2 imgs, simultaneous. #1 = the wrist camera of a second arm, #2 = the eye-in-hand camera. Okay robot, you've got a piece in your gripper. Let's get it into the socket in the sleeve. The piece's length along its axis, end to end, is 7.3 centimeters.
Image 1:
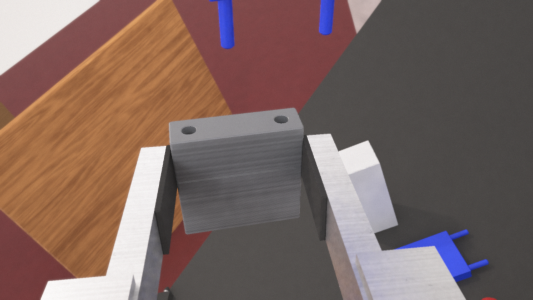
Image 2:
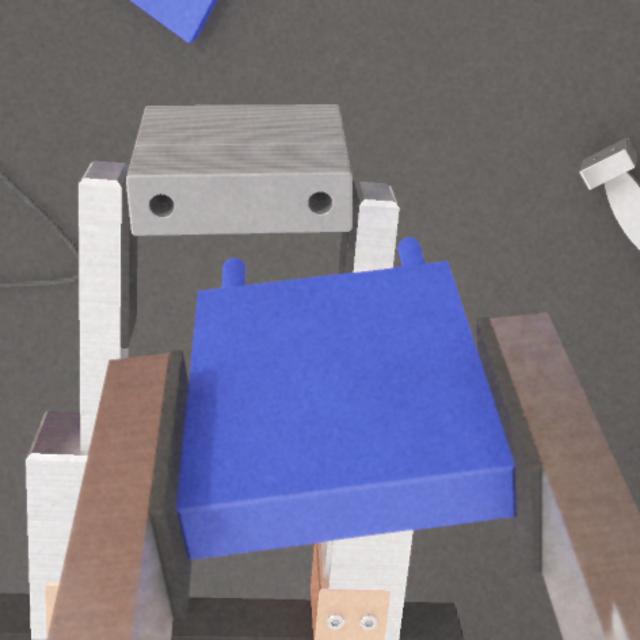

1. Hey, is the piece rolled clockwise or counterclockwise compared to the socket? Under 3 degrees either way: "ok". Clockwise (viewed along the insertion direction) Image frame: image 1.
Counterclockwise
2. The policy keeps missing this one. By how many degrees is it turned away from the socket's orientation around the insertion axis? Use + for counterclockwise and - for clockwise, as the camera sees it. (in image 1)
6°
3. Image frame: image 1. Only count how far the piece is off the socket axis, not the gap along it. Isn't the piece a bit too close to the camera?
No
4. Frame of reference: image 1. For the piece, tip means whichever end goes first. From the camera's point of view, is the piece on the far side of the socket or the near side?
The far side
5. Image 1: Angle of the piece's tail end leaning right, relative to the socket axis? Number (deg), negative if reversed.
0
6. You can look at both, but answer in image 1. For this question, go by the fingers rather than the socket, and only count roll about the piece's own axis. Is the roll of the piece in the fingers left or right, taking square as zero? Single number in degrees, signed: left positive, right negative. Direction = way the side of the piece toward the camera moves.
-1
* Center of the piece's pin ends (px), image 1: (277, 39)
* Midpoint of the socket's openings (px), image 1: (235, 124)
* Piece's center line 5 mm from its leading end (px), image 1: (277, 24)
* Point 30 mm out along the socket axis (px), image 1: (230, 40)
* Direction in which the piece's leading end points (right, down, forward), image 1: [0.01, 0.79, 0.61]
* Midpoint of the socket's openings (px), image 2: (241, 204)
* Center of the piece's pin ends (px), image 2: (322, 256)
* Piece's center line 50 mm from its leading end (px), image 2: (339, 411)
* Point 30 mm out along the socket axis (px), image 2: (239, 272)
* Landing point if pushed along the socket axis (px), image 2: (315, 195)
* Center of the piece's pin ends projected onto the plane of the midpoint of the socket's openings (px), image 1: (277, 116)
